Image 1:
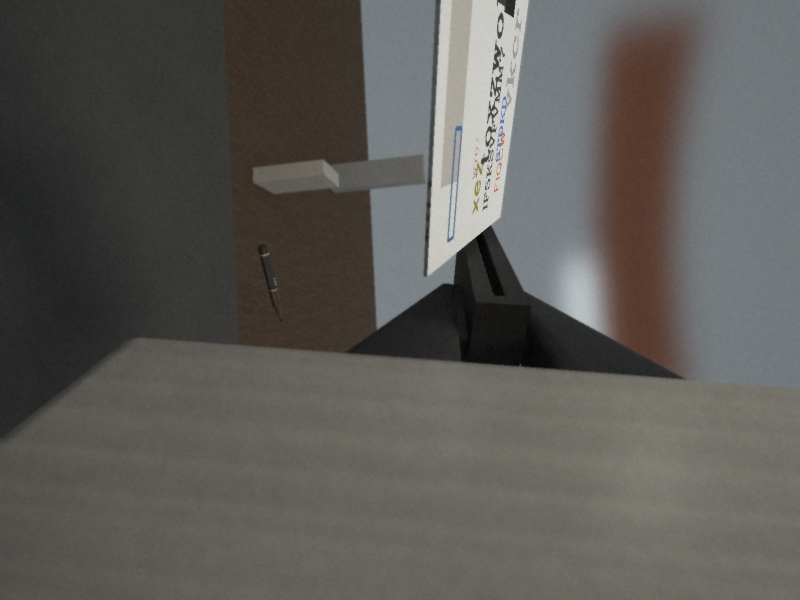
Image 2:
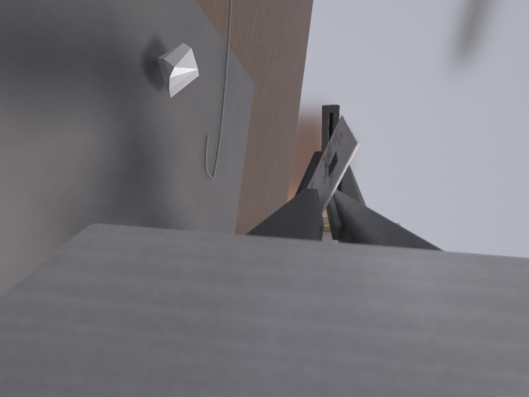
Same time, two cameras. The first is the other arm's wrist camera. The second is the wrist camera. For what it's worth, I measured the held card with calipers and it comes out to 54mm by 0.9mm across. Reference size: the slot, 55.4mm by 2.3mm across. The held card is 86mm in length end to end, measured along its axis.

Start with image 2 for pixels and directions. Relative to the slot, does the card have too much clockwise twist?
Yes.
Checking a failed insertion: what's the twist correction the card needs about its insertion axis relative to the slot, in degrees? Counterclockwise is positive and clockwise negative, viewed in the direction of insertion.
24°
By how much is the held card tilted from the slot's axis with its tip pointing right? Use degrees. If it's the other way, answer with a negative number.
+1
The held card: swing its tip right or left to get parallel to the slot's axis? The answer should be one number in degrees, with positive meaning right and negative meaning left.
-1
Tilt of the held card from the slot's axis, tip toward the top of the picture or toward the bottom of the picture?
Up
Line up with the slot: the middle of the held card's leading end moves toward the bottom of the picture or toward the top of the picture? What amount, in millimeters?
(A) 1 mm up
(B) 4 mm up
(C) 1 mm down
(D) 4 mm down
C
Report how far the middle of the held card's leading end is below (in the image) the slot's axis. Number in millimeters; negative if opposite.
-1
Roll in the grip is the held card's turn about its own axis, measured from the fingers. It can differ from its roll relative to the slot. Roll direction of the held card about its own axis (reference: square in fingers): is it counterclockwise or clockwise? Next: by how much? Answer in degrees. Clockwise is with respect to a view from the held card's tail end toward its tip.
Clockwise, 18°
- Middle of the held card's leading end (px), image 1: (469, 241)
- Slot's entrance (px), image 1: (485, 252)
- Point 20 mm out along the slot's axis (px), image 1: (495, 172)
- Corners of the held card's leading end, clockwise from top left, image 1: (426, 274), (496, 218), (498, 218), (430, 275)
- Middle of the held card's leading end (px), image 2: (323, 154)
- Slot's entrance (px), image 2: (329, 156)
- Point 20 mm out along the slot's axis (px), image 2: (331, 163)
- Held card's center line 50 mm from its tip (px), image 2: (323, 179)
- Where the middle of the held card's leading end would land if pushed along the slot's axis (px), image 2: (323, 154)
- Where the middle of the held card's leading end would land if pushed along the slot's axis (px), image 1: (468, 249)
